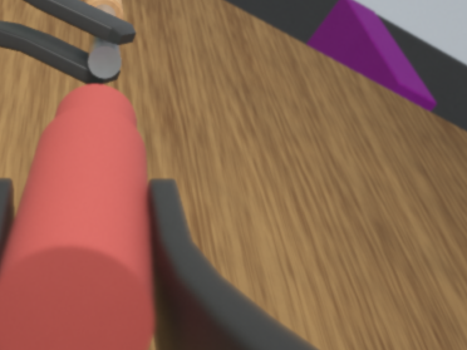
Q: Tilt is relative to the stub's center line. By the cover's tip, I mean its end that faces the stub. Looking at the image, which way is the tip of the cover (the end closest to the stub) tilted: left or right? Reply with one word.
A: right

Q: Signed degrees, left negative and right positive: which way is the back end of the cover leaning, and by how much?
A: -2°

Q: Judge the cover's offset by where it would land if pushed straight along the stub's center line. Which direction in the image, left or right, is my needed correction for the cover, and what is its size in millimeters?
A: Right, 2 mm

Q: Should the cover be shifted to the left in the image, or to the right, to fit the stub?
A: It should be shifted to the right.

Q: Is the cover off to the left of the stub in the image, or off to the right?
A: It's off to the left.

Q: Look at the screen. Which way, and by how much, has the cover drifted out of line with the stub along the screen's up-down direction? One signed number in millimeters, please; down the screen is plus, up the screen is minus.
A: +1 mm
